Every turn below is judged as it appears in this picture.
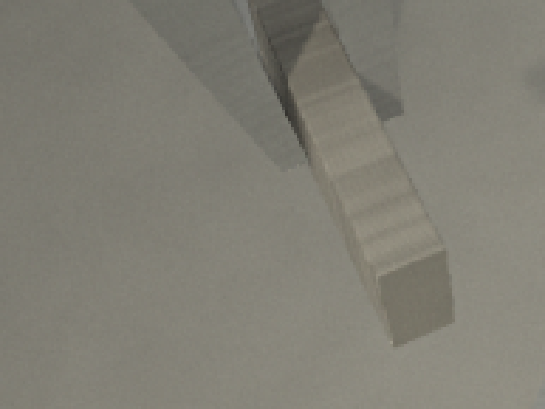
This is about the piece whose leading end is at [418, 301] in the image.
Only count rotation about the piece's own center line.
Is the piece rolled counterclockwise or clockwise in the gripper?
Clockwise
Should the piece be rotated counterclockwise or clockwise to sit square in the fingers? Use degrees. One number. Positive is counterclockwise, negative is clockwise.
8
